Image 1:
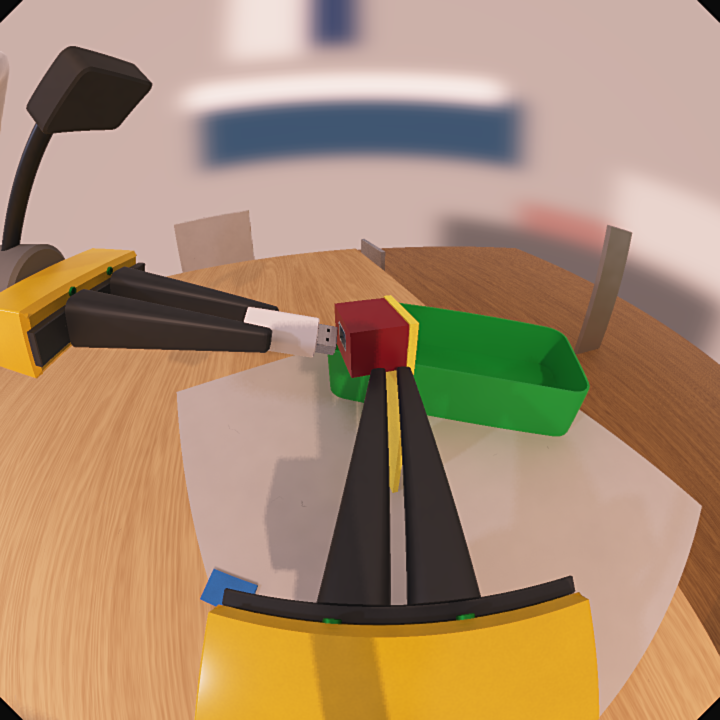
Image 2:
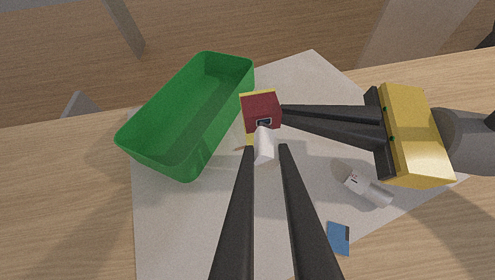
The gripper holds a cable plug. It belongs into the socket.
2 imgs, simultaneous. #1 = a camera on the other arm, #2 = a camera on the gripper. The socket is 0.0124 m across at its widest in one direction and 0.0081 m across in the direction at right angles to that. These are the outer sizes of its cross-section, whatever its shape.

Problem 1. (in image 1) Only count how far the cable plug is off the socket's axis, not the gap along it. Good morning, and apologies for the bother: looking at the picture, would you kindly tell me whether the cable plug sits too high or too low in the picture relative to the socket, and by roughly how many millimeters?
Too low, by 2 mm

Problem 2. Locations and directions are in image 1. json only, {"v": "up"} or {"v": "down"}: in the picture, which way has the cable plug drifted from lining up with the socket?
{"v": "down"}

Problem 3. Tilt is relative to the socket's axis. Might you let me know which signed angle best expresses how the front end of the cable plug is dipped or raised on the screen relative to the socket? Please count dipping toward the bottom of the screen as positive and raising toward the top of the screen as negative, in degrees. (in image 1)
+18°

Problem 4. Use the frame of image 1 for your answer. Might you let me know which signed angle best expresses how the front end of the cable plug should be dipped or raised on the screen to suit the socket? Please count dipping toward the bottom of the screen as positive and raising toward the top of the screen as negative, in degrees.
-18°
